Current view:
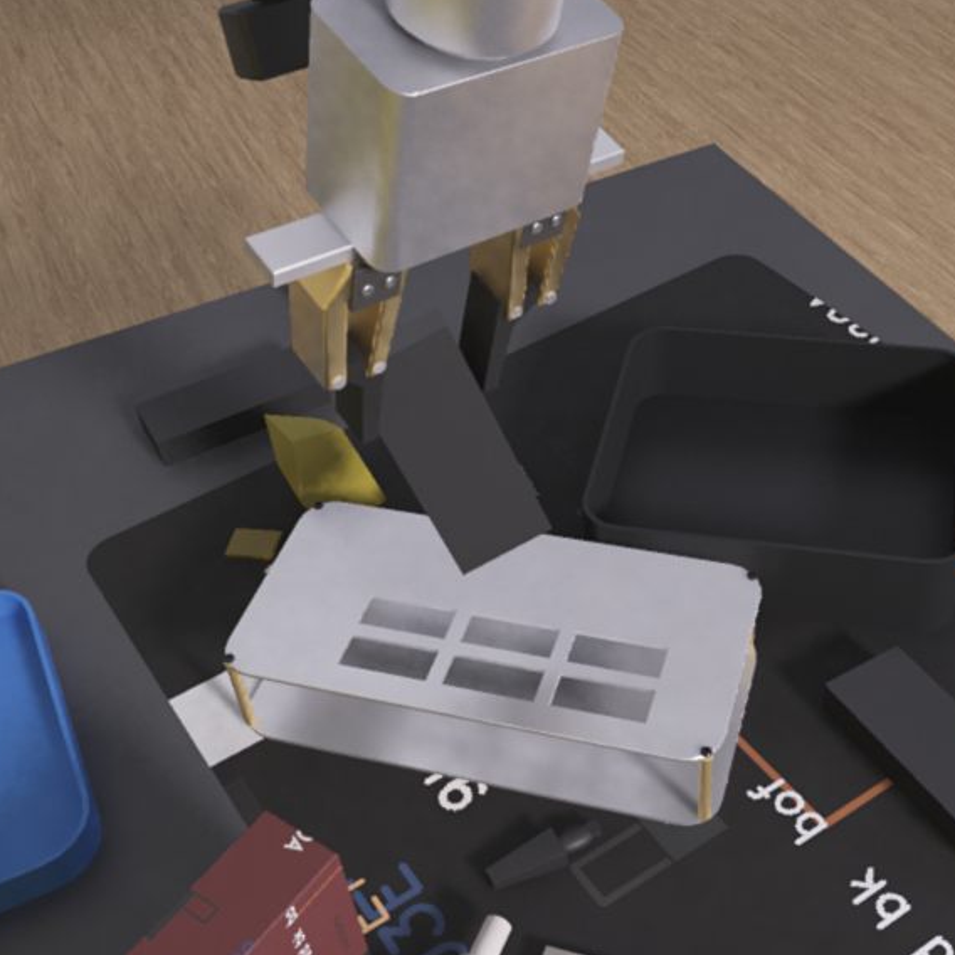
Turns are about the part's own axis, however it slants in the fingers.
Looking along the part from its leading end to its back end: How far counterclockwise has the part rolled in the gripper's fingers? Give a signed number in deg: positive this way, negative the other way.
22
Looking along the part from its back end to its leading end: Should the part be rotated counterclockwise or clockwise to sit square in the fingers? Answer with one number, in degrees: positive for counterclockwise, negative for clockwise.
22
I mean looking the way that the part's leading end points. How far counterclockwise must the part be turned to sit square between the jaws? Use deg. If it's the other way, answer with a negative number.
22
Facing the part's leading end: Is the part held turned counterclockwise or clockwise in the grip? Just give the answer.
counterclockwise
